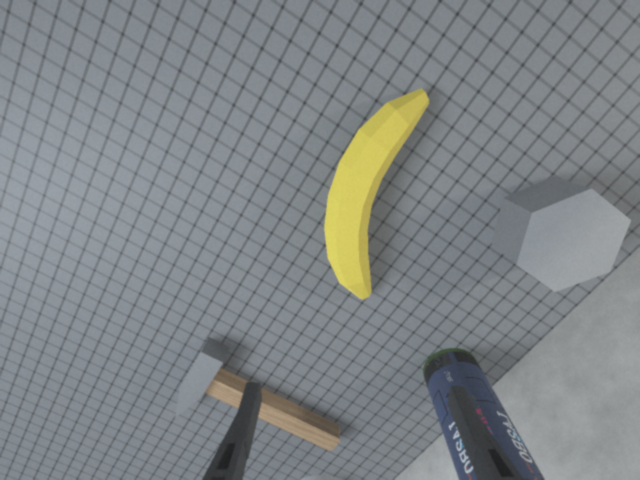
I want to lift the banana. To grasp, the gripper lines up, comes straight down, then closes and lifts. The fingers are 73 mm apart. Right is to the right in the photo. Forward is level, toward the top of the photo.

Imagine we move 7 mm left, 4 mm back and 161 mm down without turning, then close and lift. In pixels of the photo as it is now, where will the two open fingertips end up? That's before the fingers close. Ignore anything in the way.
(289, 246) and (377, 247)

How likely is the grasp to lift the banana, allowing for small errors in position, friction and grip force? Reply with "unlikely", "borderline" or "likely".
likely

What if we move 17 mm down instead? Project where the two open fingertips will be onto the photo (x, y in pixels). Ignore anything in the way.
(268, 362) and (436, 365)

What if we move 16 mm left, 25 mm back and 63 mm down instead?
(256, 341) and (380, 343)

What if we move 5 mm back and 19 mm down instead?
(270, 368) and (433, 371)

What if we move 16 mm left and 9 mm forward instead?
(219, 372) and (409, 375)

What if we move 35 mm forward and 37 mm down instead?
(272, 269) and (432, 270)

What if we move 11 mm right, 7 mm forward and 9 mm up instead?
(286, 395) and (489, 399)

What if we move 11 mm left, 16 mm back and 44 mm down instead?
(258, 350) and (397, 352)

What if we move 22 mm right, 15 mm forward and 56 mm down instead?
(321, 289) and (461, 291)
